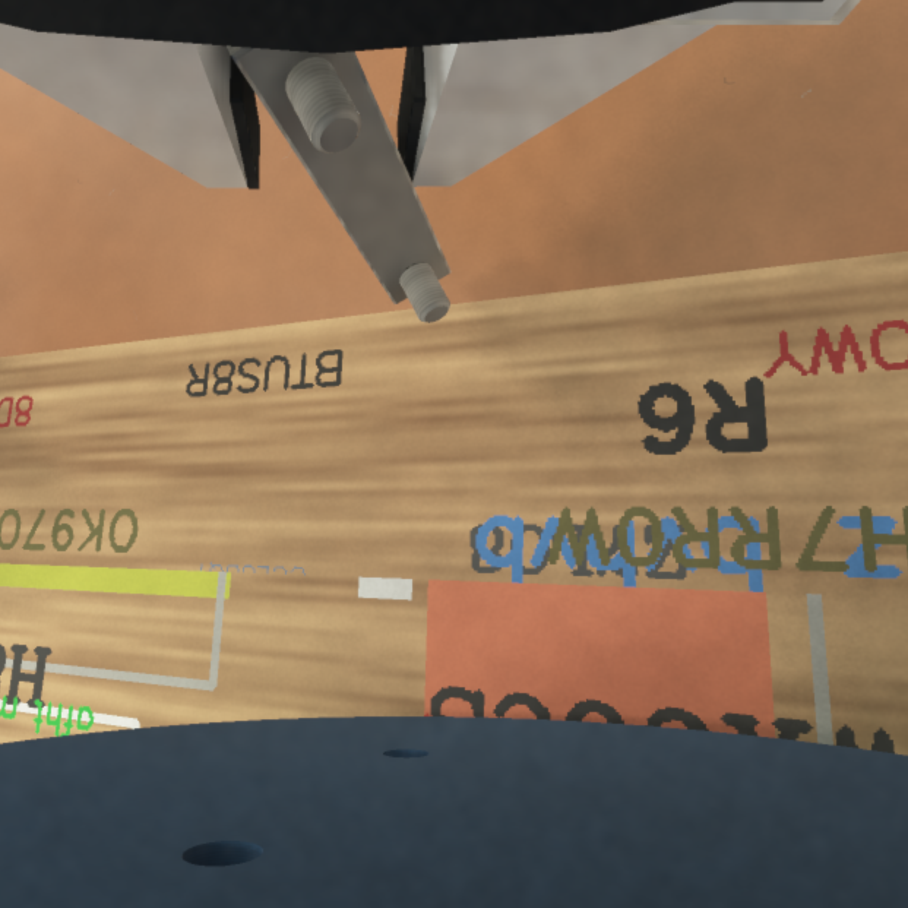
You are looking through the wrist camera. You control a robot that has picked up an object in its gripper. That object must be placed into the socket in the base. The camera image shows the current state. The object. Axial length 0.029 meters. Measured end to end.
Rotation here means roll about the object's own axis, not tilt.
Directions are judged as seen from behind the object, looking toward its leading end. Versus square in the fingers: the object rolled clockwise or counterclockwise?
clockwise

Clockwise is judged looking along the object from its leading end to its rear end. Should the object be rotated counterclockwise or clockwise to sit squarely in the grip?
clockwise
